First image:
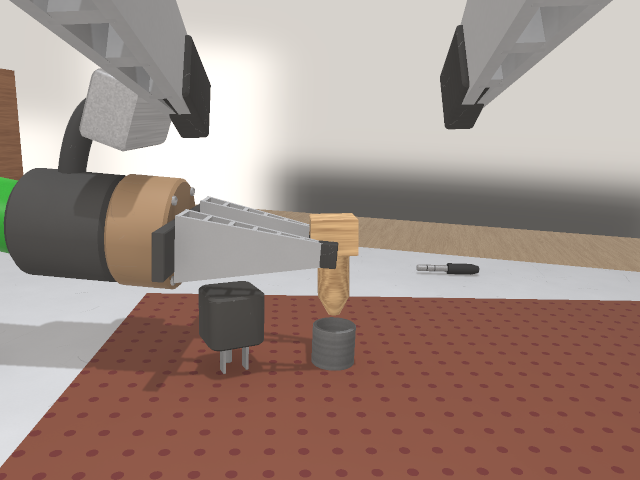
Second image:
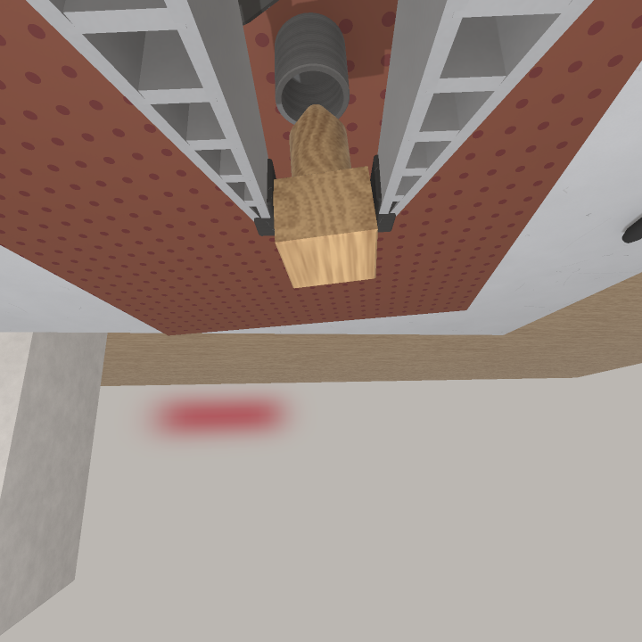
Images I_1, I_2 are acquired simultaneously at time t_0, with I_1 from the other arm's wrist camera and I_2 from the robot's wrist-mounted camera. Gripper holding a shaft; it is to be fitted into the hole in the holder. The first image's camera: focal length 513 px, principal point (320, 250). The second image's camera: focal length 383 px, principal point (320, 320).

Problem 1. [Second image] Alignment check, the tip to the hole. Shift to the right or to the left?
Left
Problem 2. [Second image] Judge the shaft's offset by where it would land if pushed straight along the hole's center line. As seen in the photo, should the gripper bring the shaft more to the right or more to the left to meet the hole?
It should bring it more to the left.
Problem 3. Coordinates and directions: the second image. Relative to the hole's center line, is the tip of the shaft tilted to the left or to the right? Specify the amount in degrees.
Left, 2°
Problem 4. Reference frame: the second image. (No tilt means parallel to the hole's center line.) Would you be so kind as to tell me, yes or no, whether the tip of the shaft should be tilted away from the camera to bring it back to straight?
No
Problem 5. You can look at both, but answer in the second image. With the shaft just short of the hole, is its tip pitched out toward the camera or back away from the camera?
Back away from the camera
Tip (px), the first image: (333, 313)
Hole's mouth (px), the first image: (334, 324)
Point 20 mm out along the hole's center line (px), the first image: (336, 290)
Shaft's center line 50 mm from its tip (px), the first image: (332, 226)
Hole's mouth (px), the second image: (312, 100)
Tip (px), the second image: (315, 113)
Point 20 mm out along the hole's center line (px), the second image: (315, 149)
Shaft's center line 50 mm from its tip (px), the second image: (328, 245)
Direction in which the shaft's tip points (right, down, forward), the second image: [-0.08, -0.93, 0.37]
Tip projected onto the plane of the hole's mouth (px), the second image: (314, 98)
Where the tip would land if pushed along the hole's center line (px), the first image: (333, 324)
